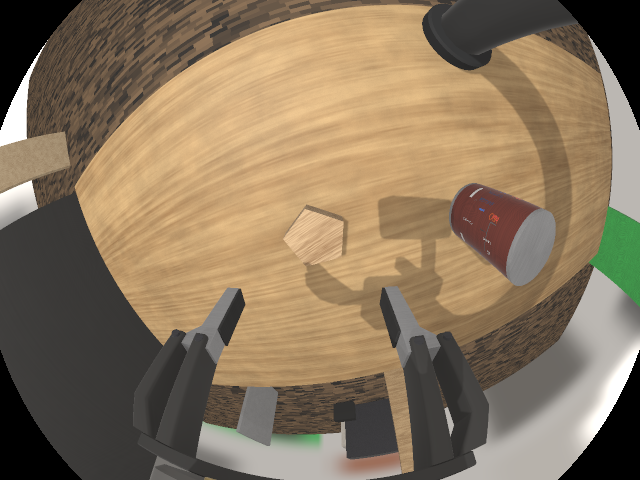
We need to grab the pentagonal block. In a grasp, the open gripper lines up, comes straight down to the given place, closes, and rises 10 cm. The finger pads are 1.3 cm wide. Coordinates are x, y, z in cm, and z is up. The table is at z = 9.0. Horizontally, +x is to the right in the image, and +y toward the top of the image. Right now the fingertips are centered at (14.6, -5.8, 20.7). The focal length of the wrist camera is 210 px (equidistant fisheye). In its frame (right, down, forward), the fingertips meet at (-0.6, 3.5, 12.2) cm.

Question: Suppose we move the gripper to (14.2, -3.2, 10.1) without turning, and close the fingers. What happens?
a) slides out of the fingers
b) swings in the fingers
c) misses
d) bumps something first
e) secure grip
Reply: a

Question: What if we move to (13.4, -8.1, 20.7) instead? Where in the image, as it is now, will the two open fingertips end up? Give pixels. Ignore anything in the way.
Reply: (234, 320) and (357, 322)

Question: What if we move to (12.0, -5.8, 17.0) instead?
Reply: (228, 265) and (335, 265)

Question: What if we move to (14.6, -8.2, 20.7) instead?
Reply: (250, 322) and (374, 322)

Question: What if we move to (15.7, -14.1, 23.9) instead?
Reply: (271, 399) and (380, 398)

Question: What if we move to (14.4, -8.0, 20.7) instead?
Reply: (247, 320) and (372, 320)

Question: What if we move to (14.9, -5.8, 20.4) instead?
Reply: (250, 293) and (385, 292)

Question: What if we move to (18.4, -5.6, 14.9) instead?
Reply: (308, 252) and (406, 249)

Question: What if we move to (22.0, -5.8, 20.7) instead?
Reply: (363, 299) and (474, 287)
